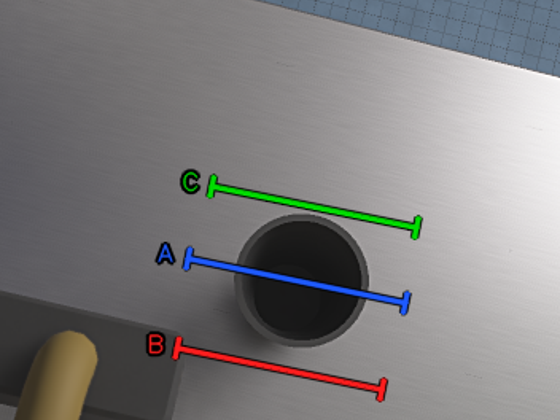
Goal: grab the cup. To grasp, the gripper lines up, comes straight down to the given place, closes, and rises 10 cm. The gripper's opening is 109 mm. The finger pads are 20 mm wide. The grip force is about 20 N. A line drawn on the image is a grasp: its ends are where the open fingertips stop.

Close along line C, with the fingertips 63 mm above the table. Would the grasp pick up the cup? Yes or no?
No
